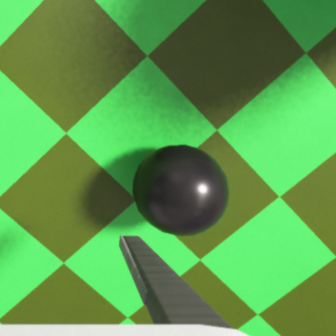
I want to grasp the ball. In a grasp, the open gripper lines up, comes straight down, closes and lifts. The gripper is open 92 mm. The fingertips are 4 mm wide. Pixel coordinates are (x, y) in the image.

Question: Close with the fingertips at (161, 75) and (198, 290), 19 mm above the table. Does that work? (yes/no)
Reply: yes
